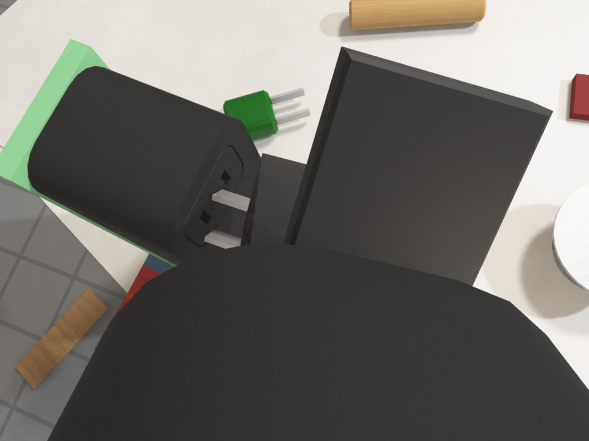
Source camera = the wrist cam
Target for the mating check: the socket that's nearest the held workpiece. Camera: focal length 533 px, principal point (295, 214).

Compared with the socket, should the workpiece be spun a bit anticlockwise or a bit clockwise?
clockwise

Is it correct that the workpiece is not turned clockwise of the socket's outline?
Yes

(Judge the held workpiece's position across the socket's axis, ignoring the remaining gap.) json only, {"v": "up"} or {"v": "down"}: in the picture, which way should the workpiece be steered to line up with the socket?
{"v": "up"}

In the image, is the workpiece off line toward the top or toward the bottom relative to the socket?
Toward the bottom

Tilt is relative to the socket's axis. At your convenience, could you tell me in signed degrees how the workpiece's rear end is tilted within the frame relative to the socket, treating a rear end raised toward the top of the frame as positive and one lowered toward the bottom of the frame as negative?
+5°

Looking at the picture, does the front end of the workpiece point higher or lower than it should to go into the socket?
lower
